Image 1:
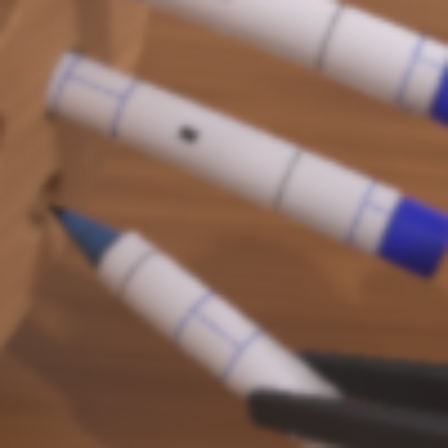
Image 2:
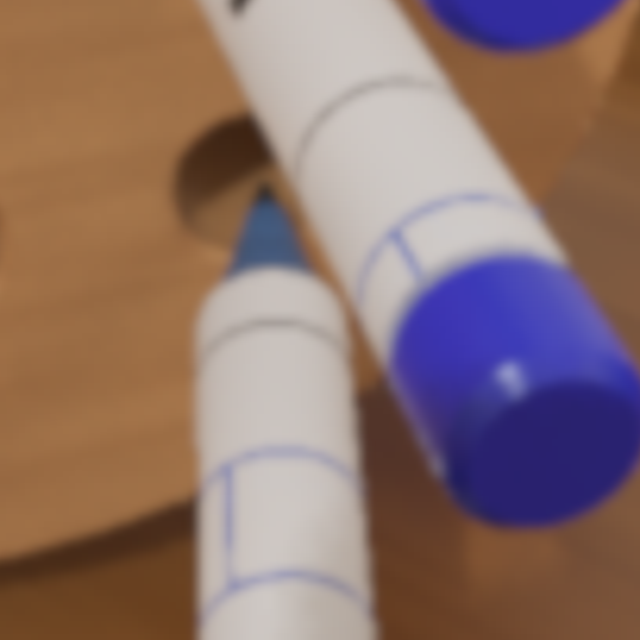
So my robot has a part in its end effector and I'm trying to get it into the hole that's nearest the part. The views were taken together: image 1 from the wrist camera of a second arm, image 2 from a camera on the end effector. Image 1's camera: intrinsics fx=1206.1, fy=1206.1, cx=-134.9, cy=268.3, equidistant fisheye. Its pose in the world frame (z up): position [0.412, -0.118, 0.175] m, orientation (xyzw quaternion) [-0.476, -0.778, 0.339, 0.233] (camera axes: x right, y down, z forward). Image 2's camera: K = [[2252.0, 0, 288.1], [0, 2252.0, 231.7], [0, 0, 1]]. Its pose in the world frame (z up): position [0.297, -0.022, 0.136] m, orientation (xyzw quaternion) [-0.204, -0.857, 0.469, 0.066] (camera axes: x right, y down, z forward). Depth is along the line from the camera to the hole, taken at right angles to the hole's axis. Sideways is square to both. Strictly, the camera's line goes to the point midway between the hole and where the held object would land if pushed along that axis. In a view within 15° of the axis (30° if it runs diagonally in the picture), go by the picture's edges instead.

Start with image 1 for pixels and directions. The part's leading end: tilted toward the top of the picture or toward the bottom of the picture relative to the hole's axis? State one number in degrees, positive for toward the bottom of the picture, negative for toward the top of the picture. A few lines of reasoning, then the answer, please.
Leading end at (48, 204)
50 mm back along its center line: (266, 376)
If it were straight, that would be at (303, 324)
The difference has a component of 62.2 px toward the bottom of the picture
At about 6.06 px/mm, that's 62.2 / 6.06 = 10.3 mm
Its tail end leans asin(10.3 / 50) = 12° that way, so its leading end points toward the top of the picture
Answer: -12

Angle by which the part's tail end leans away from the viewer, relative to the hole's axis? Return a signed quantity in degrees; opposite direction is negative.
-7

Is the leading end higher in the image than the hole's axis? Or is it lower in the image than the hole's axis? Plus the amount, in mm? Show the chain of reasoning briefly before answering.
Leading end at (48, 204), hole at (44, 206)
Gap along the axis ≈ 0.3 mm
Pushed straight in, it lands at (47, 204)
Its miss has a component of 3.2 px toward the top of the picture
Scale that way ≈ 5.61 px/mm
Offset = 3.2 / 5.61 = 0.6 mm
Answer: higher, 0.6 mm
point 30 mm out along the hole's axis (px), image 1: (195, 276)
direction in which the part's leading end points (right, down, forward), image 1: [-0.65, -0.58, 0.49]
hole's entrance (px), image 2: (254, 188)
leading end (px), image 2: (264, 187)
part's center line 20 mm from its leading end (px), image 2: (273, 360)
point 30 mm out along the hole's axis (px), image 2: (363, 418)
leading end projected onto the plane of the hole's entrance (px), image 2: (264, 185)

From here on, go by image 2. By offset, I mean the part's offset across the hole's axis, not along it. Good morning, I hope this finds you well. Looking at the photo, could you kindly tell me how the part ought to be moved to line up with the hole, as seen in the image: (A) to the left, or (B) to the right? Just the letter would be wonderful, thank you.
A

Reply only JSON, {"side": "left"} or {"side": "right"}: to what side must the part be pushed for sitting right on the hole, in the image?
{"side": "left"}
